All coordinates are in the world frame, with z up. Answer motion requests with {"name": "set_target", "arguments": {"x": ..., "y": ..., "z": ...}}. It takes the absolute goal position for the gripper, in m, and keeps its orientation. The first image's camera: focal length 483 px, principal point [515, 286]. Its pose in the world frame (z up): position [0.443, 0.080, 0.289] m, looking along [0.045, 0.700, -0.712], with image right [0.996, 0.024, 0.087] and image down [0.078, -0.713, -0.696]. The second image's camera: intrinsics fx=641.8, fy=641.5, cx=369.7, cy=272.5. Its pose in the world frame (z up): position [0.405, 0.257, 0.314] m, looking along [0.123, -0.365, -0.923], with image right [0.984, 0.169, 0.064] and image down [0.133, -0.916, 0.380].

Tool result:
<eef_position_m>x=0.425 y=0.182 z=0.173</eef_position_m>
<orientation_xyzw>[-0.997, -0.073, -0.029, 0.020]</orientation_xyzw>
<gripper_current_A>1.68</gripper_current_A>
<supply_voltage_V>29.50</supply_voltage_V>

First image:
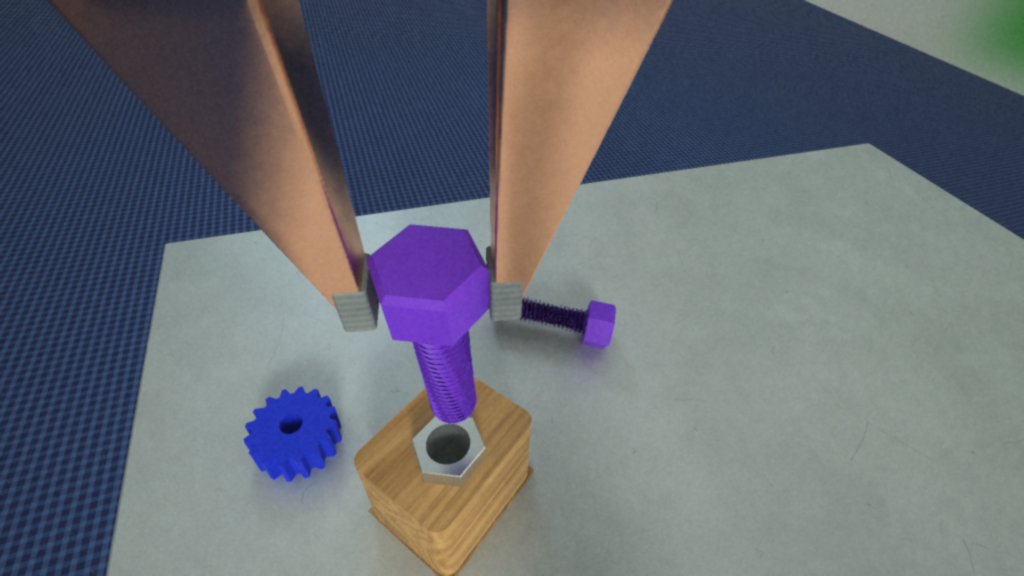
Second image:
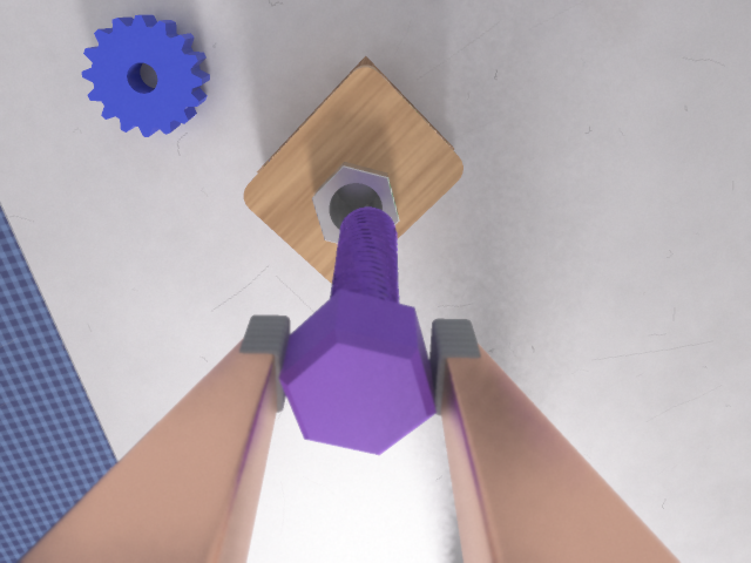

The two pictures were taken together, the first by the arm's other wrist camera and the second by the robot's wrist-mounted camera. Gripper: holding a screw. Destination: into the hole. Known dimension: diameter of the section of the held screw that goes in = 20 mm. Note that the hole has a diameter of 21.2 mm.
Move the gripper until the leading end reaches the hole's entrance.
{"name": "set_target", "arguments": {"x": 0.422, "y": 0.180, "z": 0.140}}

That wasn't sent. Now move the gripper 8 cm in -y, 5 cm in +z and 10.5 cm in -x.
{"name": "set_target", "arguments": {"x": 0.320, "y": 0.102, "z": 0.223}}
